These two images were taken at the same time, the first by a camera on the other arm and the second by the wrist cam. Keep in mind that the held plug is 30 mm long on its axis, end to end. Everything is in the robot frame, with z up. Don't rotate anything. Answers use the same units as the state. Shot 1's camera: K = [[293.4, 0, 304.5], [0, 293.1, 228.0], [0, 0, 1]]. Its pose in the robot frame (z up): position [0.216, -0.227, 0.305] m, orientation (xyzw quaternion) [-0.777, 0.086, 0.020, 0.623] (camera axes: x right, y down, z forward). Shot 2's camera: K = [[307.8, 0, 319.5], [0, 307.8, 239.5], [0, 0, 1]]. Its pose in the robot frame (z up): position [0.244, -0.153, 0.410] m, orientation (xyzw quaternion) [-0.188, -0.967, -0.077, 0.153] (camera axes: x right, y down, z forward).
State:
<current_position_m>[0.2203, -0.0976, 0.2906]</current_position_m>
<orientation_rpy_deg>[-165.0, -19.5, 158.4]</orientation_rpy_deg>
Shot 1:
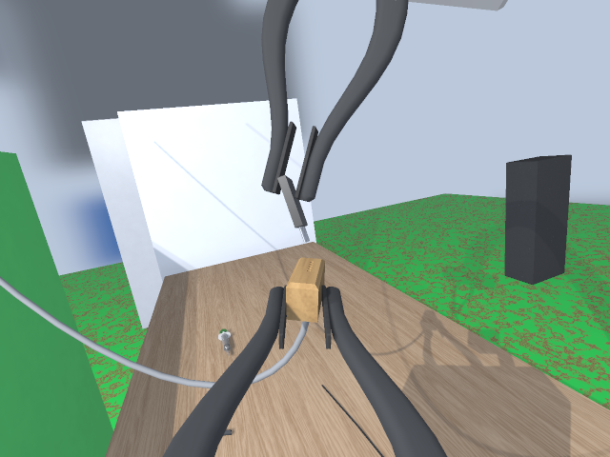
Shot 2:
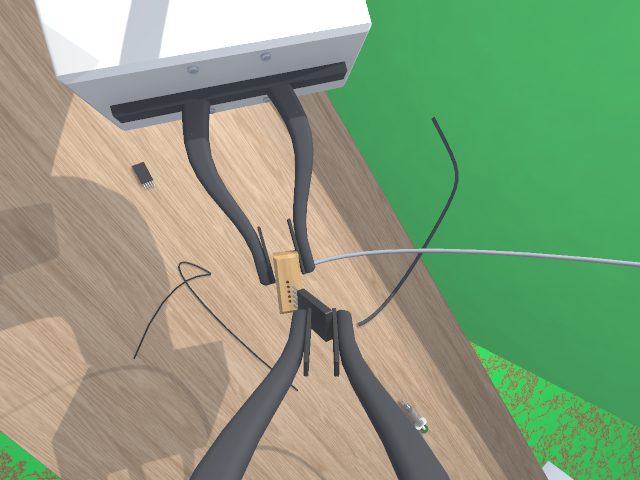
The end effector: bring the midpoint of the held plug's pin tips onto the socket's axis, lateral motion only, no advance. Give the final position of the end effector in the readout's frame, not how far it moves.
[0.2220, -0.0971, 0.2904]

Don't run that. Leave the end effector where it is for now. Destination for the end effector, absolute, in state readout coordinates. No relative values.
[0.2203, -0.0976, 0.2906]
